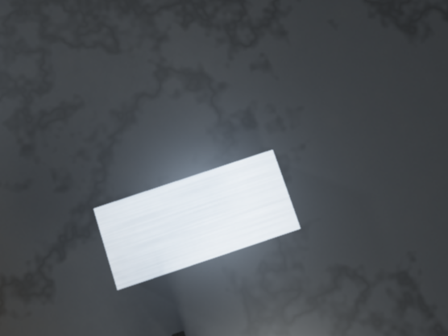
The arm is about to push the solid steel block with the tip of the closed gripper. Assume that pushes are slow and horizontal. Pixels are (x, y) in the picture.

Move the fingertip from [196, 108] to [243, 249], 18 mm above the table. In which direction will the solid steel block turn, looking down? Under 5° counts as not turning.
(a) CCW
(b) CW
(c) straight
b
